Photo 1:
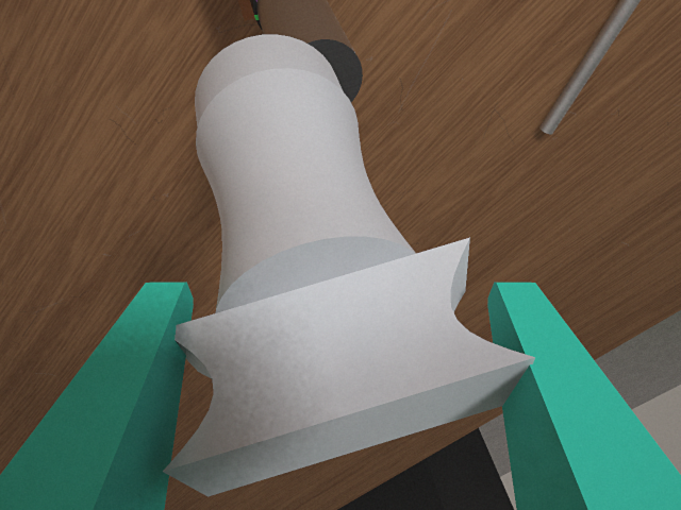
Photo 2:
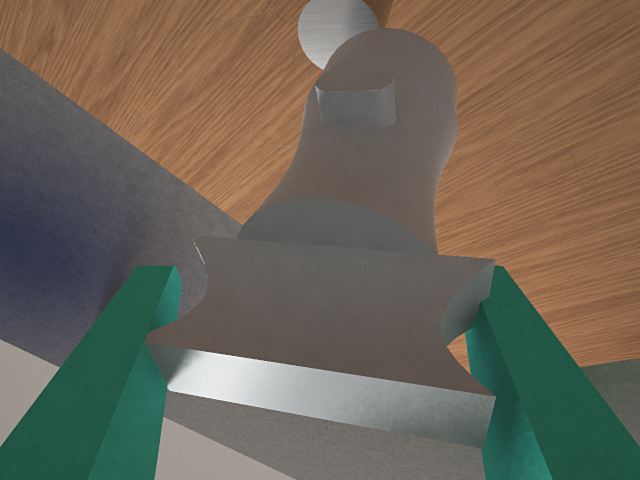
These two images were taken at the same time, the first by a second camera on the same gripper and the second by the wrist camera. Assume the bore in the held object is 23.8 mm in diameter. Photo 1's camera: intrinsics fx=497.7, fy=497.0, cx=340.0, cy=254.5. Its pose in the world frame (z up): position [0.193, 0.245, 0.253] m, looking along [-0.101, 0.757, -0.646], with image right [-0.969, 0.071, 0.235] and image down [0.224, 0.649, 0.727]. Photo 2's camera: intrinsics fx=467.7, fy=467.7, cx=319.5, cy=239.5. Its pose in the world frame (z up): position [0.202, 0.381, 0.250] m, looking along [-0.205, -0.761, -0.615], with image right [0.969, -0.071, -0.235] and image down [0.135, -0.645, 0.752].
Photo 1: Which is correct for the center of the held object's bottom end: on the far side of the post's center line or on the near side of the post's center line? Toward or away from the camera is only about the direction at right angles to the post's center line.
Near side

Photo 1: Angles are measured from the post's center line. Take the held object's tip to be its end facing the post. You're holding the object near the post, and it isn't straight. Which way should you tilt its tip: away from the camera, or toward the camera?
away

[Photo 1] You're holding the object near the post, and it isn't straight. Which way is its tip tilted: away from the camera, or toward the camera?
toward
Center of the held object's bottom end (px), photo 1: (269, 104)
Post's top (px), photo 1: (322, 80)
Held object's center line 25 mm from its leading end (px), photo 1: (287, 171)
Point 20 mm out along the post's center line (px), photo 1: (338, 120)
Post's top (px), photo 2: (338, 35)
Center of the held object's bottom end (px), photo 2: (387, 96)
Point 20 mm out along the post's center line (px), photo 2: (321, 74)
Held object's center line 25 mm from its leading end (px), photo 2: (370, 154)
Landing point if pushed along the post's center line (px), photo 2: (396, 61)
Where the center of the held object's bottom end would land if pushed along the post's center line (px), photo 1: (260, 69)
